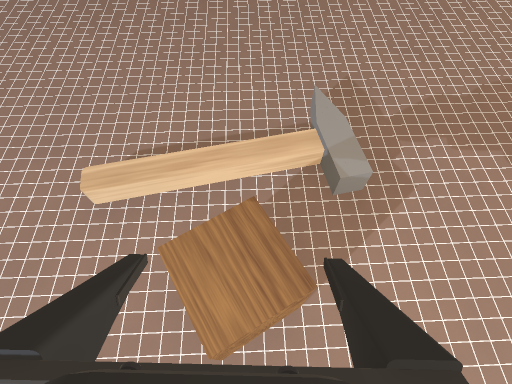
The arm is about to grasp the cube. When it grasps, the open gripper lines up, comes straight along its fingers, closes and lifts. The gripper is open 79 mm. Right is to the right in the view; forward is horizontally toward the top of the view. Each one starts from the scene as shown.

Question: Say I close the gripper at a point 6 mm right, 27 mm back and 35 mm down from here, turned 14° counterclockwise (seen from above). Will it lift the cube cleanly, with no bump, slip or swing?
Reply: No

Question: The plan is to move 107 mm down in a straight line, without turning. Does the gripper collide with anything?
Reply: Yes

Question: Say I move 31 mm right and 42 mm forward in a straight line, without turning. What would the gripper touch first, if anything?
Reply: Nothing

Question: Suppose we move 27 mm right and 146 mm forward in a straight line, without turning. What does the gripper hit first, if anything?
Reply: Nothing
